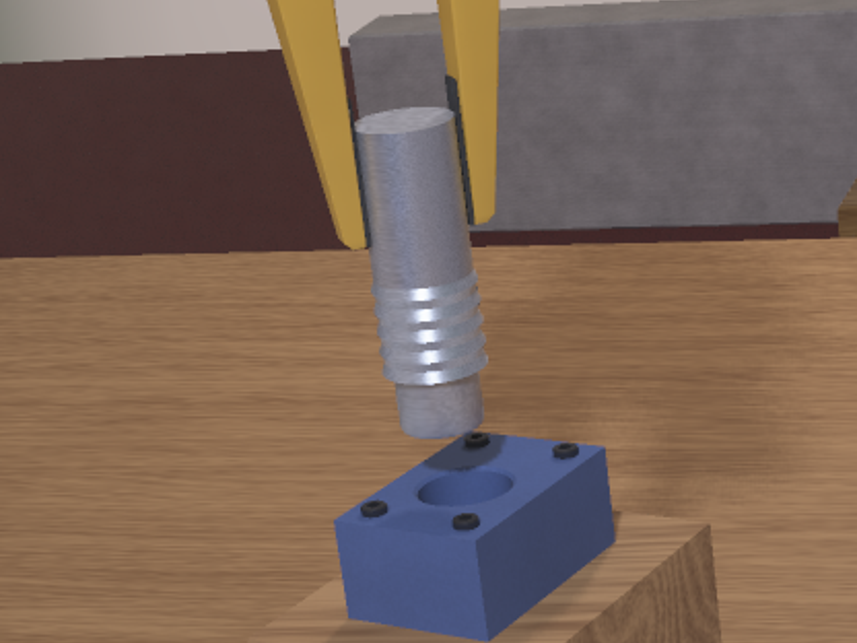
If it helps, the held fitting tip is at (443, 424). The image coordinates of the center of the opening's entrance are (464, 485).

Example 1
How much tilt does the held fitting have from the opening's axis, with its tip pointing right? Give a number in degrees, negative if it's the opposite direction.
0
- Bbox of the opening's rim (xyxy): [417, 467, 512, 504]
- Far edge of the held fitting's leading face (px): (441, 410)
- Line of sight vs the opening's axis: 68°
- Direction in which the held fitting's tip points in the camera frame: [0.11, 0.94, 0.33]
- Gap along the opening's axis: 12.8 mm
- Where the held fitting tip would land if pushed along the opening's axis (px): (451, 487)
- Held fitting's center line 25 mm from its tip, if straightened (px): (425, 297)
